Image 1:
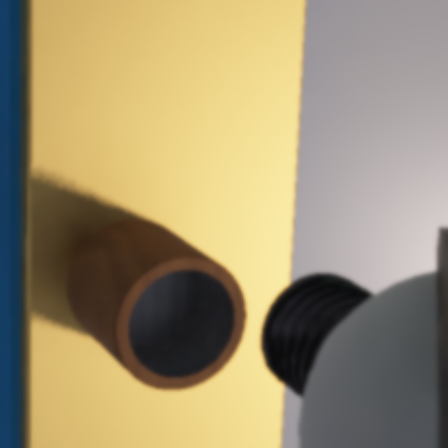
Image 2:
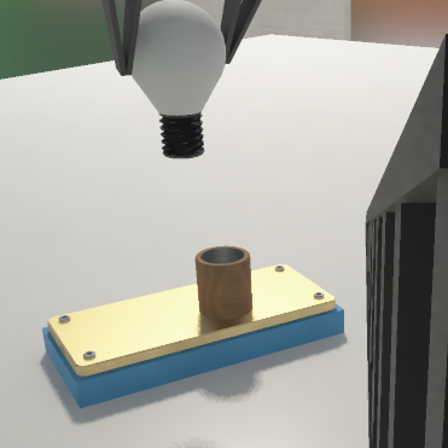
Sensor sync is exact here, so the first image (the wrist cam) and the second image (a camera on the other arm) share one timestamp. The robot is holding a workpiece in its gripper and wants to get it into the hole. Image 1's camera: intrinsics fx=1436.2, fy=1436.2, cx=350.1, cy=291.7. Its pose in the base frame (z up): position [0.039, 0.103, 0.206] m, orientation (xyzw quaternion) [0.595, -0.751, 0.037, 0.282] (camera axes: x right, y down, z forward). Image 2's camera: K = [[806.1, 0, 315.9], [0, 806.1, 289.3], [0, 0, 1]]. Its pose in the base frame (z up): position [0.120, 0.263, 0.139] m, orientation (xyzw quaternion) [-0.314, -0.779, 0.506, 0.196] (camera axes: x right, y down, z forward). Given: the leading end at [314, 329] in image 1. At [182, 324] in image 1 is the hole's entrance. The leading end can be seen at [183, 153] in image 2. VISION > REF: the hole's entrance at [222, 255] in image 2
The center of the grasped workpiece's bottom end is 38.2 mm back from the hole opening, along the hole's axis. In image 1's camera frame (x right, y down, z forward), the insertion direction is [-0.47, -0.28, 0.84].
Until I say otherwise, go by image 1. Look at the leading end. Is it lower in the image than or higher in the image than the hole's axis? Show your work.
Leading end at [314, 329], hole at [182, 324]
Gap along the axis ≈ 38.2 mm
Pushed straight in, it lands at [185, 242]
Its miss has a component of 80.6 px up in the image
Scale that way ≈ 7.11 px/mm
Offset = 80.6 / 7.11 = 11.3 mm
Answer: higher
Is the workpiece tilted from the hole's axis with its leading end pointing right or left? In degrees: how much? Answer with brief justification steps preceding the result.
Leading end at [314, 329]
20 mm back along its center line: [403, 391]
If it were straight, that would be at [405, 391]
The difference has a component of 2.4 px left
At about 8.98 px/mm, that's 2.4 / 8.98 = 0.3 mm
Its tail end leans asin(0.3 / 20) = 1° that way, so its leading end points right
Answer: 1° right
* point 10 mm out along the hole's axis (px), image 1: [211, 347]
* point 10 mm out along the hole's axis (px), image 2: [220, 228]
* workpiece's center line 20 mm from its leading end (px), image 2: [178, 91]
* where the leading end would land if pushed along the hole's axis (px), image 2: [192, 262]
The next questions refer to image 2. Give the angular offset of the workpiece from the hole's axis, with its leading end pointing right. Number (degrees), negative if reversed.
0
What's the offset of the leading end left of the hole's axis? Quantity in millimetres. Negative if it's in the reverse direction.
10.5
